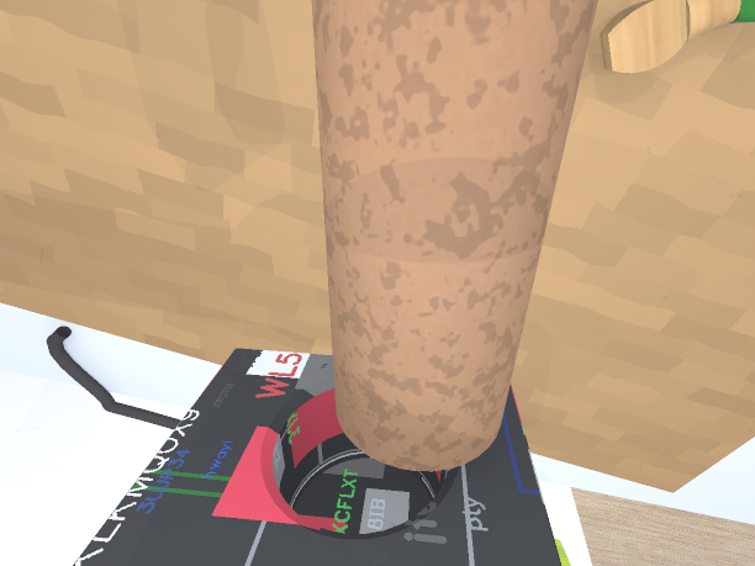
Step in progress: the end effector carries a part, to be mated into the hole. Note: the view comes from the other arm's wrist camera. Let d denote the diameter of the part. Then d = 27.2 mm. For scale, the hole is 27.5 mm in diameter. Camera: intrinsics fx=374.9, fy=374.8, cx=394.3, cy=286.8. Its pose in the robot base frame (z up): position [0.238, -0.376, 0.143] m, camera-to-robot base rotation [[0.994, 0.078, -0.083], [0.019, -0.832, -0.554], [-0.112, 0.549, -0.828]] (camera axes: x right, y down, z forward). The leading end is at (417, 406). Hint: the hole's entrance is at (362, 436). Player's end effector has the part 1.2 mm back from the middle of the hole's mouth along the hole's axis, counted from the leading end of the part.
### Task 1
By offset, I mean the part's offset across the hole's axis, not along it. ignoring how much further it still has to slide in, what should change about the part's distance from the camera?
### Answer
make it closer

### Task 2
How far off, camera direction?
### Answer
5.6 mm too far from the camera.

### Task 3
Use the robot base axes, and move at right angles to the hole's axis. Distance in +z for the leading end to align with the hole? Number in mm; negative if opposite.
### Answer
6.3

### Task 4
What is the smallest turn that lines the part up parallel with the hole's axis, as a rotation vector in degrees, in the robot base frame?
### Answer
[0, 0, 0]

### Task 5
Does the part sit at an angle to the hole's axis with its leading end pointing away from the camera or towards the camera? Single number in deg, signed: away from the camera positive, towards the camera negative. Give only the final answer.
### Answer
0

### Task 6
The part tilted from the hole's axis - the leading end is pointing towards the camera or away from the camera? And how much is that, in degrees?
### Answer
0°

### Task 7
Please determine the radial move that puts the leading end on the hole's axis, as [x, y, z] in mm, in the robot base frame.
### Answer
[-8.2, 0.6, 6.3]

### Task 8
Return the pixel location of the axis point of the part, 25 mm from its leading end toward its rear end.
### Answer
(427, 273)

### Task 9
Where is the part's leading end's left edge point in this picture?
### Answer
(348, 404)

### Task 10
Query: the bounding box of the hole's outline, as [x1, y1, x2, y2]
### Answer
[271, 377, 450, 526]

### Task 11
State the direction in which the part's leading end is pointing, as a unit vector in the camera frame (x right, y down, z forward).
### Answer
[-0.03, 0.88, 0.47]

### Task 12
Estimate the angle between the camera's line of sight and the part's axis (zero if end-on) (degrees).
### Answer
45

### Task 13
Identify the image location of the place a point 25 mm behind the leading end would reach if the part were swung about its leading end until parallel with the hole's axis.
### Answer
(427, 273)

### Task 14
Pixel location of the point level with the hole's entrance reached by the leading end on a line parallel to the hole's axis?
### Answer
(416, 411)

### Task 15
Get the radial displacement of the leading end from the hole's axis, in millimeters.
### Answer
10.3
